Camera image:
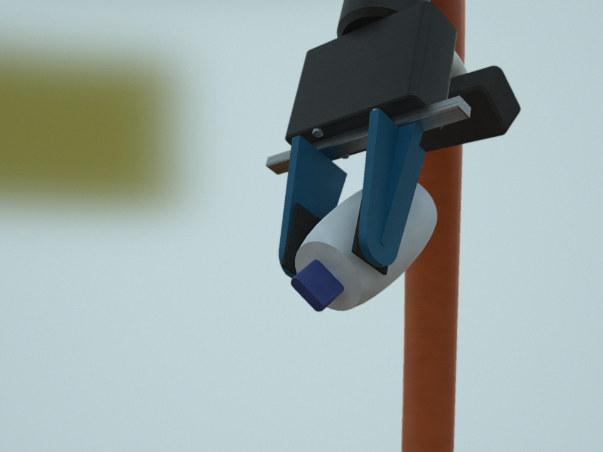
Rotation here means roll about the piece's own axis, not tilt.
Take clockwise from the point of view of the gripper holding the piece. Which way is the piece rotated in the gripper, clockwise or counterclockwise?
clockwise
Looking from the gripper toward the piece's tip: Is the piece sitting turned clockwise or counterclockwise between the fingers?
clockwise
